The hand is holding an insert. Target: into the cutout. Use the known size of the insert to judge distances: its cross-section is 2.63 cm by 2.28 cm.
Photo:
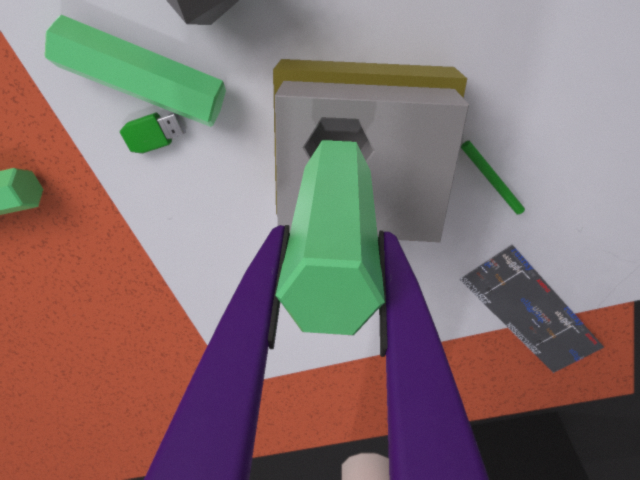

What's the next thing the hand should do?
It's lined up and straight, so push it straight in.

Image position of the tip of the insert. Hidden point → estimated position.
[337, 167]

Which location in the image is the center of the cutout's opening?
[338, 149]

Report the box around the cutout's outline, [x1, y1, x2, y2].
[306, 118, 371, 178]

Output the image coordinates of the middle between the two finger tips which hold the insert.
[333, 232]

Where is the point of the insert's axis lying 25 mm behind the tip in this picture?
[336, 194]

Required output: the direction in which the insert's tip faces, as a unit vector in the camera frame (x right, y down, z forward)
[0.06, -0.52, 0.85]

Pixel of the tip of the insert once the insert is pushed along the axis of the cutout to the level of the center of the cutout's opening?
[338, 150]

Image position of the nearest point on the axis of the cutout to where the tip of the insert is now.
[337, 166]

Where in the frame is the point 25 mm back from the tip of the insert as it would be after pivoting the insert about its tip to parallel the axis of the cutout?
[336, 194]

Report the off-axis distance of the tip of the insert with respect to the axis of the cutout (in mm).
0.5
